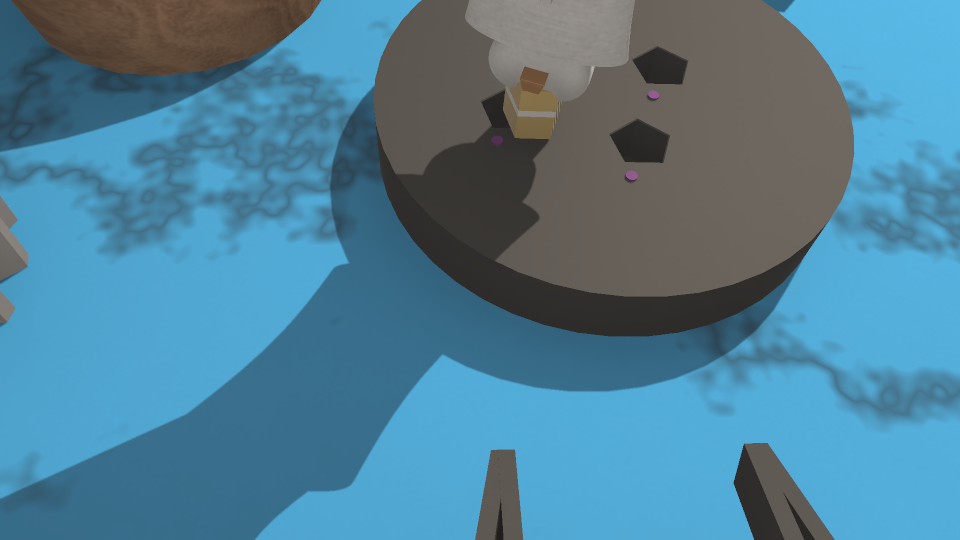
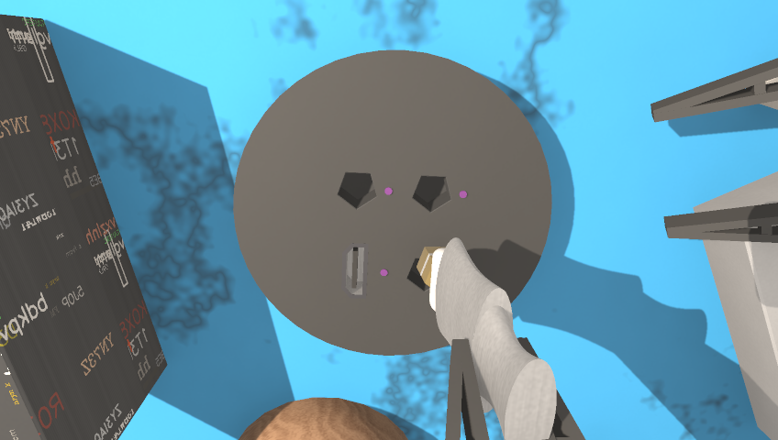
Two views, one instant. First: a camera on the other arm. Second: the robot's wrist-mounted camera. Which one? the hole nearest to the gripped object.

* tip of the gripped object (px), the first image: [531, 119]
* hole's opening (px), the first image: [510, 108]
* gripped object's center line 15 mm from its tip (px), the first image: [541, 60]
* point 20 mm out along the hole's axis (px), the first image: [519, 16]
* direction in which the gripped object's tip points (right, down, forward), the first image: [-0.05, 0.45, 0.89]
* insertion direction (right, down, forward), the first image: [-0.04, 0.55, 0.84]
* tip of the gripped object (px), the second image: [434, 260]
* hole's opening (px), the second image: [426, 273]
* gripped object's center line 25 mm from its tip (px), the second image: [456, 297]
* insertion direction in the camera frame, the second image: [-0.03, -0.30, 0.95]
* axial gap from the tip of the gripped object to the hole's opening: 0.6 mm
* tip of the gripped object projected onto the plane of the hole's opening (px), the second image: [433, 259]
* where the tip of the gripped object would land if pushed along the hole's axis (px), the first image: [530, 122]

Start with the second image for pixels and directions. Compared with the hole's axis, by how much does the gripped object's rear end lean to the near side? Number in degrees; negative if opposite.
1

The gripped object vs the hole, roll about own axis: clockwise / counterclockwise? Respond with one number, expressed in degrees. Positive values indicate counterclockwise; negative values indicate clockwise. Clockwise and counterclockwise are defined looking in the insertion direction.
0

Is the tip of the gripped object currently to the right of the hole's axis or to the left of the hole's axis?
right

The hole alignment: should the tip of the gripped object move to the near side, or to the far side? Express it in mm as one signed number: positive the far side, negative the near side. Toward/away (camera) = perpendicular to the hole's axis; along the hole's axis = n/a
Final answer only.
3.5

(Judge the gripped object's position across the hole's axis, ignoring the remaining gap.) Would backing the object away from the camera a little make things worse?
No

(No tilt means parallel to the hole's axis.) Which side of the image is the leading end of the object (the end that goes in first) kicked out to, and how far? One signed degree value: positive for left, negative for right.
6°
